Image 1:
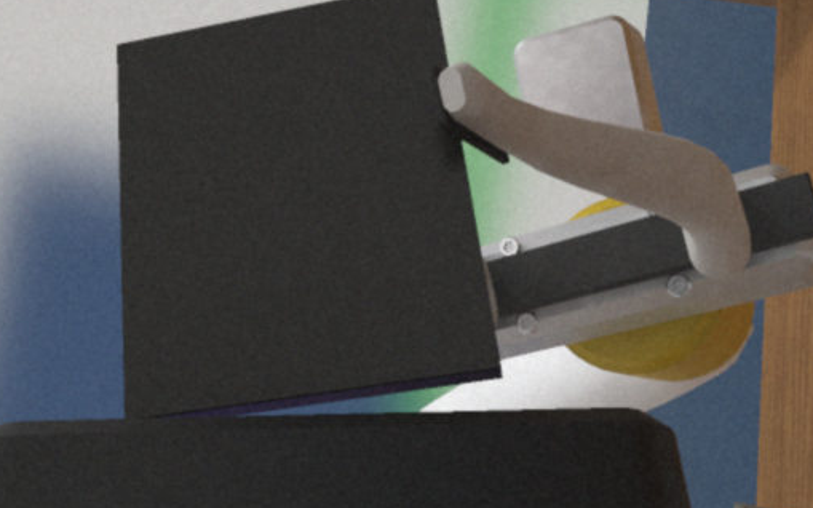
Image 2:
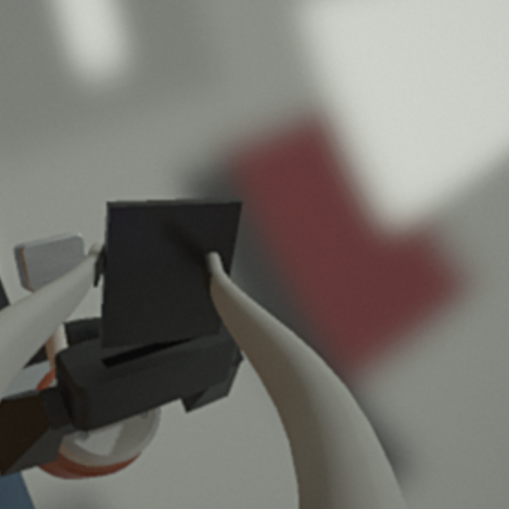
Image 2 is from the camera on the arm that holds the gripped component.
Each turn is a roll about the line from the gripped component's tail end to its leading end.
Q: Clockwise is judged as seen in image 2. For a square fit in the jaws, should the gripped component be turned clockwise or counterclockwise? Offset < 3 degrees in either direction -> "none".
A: Clockwise
